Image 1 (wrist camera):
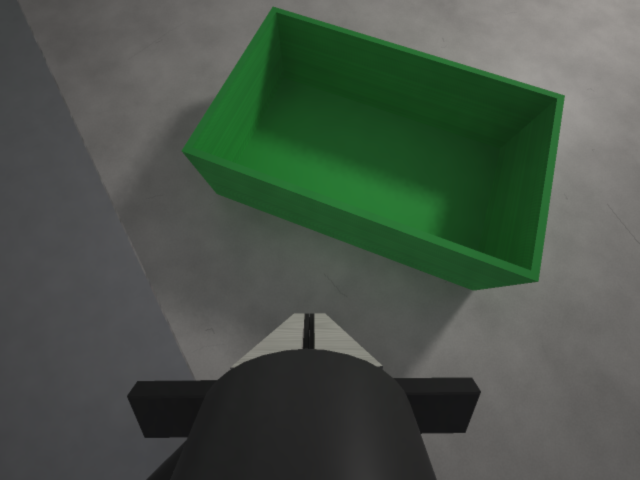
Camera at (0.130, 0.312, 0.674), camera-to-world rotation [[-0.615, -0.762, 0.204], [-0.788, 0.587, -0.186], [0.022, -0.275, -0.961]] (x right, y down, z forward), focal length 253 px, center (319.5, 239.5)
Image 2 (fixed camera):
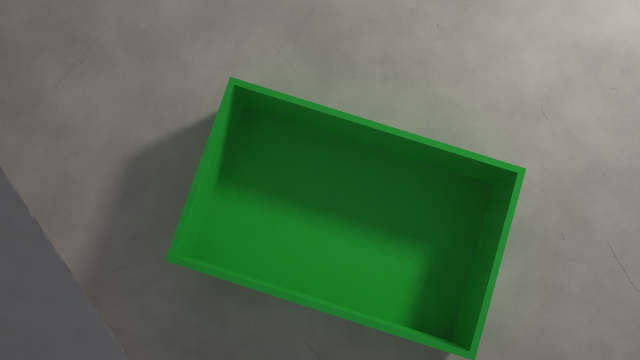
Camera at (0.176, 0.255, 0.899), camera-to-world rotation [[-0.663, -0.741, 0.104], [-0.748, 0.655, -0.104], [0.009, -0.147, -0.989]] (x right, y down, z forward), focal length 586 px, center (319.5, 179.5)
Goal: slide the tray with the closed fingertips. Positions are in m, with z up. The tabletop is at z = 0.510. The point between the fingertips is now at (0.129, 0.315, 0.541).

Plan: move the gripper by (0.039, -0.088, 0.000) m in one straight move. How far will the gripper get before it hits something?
About 0.049 m

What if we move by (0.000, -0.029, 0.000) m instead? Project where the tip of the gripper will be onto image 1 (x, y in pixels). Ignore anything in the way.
(353, 281)

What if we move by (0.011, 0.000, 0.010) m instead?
(295, 298)

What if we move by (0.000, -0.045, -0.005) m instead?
(375, 264)
